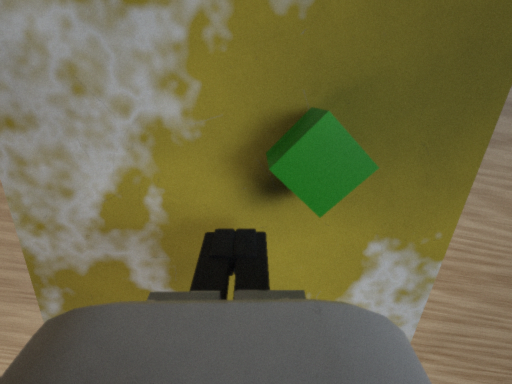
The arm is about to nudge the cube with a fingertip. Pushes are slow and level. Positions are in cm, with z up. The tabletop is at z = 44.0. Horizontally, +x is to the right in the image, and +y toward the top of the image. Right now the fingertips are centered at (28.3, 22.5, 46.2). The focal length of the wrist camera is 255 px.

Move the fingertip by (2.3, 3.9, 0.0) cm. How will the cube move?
It slides, and turns clockwise by about 15° (seen from above).

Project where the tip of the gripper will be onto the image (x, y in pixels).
(288, 158)

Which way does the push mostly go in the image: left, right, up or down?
up
